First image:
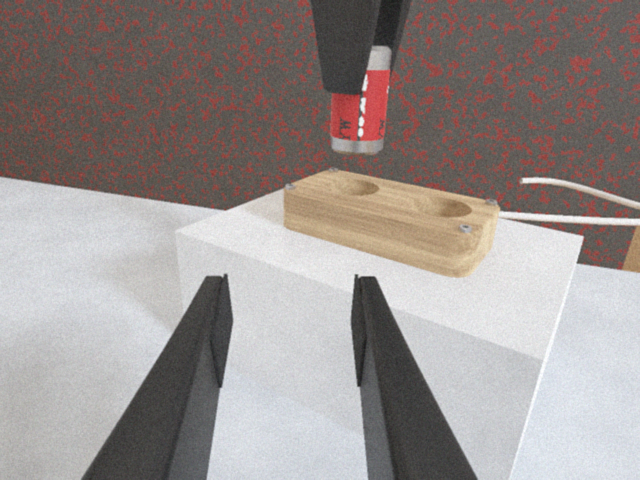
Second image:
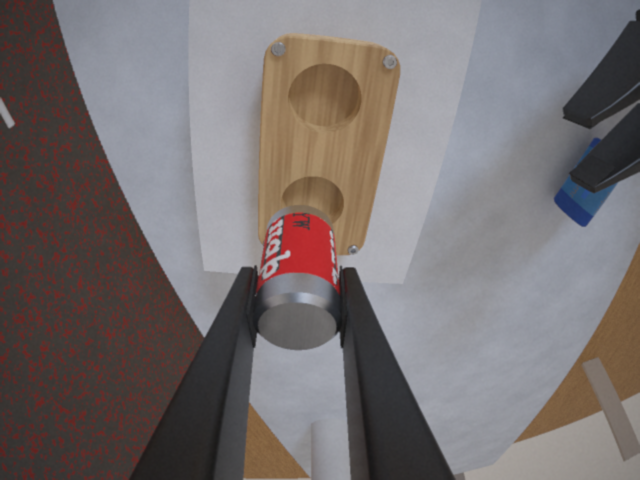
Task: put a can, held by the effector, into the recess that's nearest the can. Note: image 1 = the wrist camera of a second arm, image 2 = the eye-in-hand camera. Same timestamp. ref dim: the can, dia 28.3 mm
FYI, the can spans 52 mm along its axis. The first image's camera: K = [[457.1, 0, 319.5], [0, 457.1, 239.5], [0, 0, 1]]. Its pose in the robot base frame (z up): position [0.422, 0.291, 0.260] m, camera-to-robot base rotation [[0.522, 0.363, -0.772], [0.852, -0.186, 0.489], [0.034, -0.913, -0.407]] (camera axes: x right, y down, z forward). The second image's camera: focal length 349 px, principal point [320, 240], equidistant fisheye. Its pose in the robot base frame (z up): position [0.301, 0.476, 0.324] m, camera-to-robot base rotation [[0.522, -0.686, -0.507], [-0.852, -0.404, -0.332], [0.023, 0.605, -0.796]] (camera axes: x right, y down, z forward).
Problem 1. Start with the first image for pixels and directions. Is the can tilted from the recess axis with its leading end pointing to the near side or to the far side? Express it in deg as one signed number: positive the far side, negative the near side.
0

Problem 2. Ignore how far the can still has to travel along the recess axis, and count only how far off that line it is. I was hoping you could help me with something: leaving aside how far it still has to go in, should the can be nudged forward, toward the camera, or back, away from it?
forward

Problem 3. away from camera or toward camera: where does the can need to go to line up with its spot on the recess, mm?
toward camera, 5.3 mm
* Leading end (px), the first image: [356, 150]
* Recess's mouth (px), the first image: [352, 186]
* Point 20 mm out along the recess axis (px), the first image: [354, 150]
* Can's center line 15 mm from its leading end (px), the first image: [357, 121]
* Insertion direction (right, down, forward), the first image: [-0.03, 0.91, 0.41]
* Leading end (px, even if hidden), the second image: [300, 230]
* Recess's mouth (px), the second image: [312, 204]
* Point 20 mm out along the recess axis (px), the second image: [312, 229]
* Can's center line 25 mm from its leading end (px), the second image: [298, 271]
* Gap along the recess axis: 19.0 mm
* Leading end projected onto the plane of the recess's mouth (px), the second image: [301, 207]
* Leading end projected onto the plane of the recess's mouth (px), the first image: [353, 184]

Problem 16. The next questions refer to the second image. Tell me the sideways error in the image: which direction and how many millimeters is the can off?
Left, 5.2 mm

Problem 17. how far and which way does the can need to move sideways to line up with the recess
5.2 mm right
